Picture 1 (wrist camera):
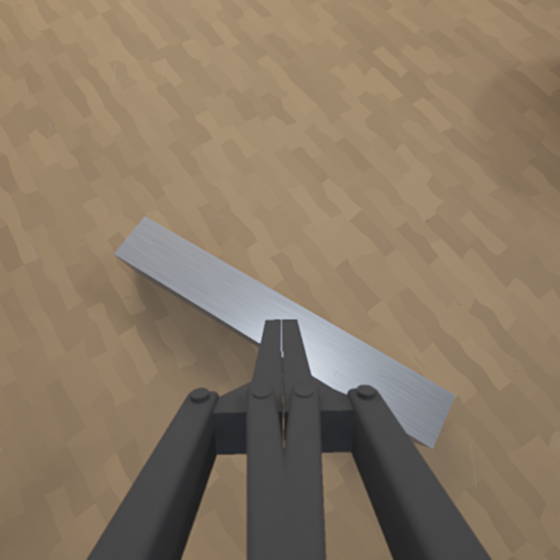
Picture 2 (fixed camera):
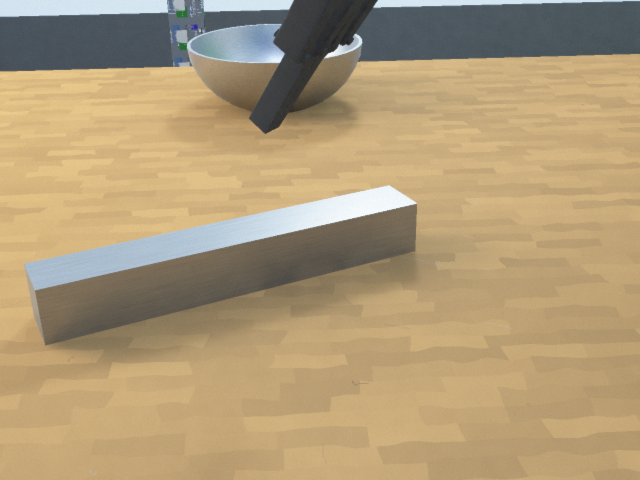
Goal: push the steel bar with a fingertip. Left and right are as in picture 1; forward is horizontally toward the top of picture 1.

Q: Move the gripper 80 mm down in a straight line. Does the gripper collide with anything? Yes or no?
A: Yes
